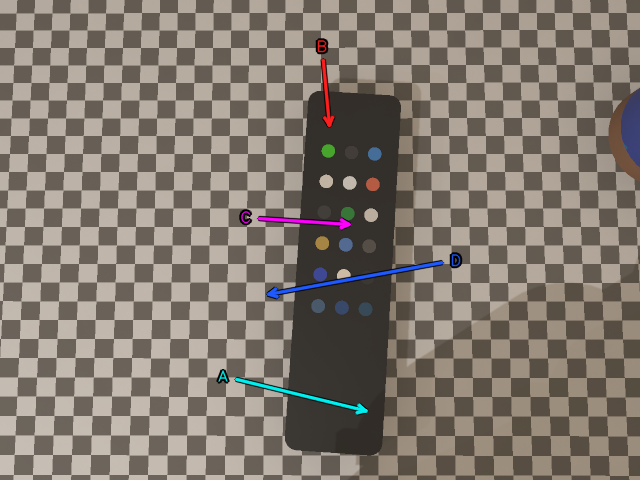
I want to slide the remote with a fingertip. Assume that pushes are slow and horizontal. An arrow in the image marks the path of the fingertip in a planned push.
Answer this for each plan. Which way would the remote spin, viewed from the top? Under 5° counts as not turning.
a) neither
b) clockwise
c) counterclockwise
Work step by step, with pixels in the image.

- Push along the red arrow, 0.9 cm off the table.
Center of mass: [343, 269]
Path: [323, 60] to [329, 125]
The line of the push goes through the center of mass.
That leaves almost no lever to turn it.
Answer: a
